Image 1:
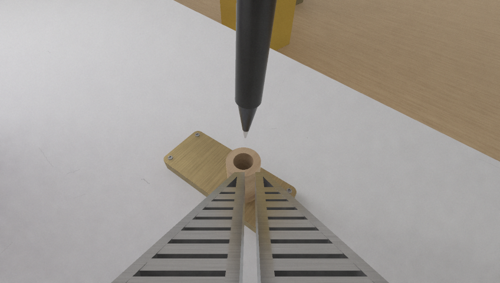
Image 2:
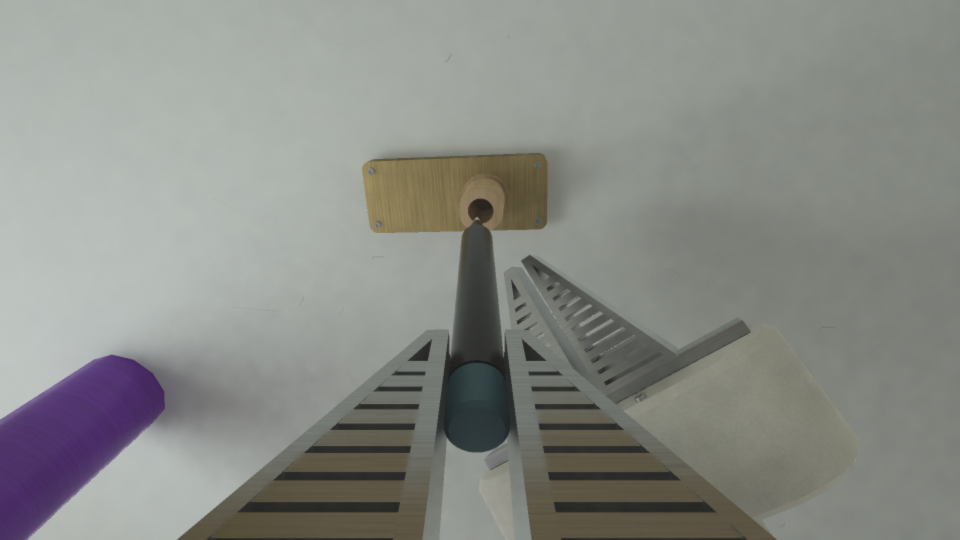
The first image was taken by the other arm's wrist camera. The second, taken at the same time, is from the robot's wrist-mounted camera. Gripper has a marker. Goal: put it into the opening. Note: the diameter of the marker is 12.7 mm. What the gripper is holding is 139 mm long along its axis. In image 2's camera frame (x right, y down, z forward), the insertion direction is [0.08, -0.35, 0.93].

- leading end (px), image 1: [245, 137]
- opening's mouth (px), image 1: [243, 161]
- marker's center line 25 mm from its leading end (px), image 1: [247, 106]
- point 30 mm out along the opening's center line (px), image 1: [243, 129]
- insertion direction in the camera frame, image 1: [-0.02, 0.65, 0.76]
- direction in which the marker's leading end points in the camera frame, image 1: [-0.07, 0.59, 0.81]
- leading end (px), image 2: [476, 218]
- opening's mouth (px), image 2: [480, 211]
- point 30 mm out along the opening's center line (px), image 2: [475, 227]
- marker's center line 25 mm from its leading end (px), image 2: [476, 235]
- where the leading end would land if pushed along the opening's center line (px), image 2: [480, 207]
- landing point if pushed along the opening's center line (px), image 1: [245, 159]
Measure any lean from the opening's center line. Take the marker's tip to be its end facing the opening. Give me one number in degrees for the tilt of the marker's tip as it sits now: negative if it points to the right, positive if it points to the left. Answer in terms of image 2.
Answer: +4.8°
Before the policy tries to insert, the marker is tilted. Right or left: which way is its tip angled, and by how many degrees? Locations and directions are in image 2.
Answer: Left, 4.8 degrees
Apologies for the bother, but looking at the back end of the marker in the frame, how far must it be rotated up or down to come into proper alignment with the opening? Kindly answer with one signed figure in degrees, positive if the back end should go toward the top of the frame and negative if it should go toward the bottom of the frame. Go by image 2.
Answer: +1.5°
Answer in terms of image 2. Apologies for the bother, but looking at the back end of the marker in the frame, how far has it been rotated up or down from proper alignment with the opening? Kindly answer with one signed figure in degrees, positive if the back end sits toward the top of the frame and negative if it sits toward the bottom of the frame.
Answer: -1.5°
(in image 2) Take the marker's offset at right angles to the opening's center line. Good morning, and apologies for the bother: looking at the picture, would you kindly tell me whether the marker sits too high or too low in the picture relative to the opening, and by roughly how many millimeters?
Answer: Too high, by 1.9 mm
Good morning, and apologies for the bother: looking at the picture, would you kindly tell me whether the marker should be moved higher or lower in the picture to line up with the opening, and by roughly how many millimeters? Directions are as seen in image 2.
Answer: Lower, by 1.9 mm
